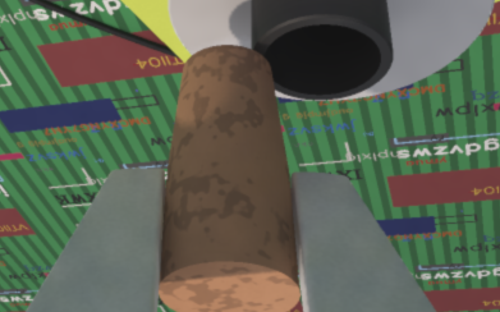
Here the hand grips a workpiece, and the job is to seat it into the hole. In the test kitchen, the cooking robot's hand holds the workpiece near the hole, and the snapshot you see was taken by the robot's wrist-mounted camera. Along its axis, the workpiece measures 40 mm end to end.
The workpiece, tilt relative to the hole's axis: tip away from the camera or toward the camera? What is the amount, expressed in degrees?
away, 1°
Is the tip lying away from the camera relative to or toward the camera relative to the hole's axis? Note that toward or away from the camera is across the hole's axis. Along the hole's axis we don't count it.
away
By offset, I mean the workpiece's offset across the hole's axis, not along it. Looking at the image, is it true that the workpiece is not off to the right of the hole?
Yes
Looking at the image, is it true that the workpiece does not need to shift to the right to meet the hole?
No
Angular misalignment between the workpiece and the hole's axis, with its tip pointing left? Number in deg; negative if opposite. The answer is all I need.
+1
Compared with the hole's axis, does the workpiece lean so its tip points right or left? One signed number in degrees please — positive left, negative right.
+1
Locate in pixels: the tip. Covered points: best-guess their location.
[226, 72]
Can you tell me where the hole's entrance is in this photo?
[321, 61]
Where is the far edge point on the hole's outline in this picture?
[320, 95]
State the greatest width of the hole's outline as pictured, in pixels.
118 px
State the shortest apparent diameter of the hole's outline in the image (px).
70 px
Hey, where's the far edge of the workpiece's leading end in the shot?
[229, 98]
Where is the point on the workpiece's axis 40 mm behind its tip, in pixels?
[228, 292]
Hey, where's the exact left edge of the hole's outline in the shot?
[263, 62]
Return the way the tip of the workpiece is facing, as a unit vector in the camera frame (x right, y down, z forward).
[0.06, -0.75, 0.66]
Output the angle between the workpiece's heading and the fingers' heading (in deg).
23°
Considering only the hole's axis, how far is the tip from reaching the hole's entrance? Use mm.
1.5 mm
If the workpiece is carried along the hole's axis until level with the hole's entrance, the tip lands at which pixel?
[227, 65]
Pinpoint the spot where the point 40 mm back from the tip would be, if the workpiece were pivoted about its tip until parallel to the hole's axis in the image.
[222, 293]
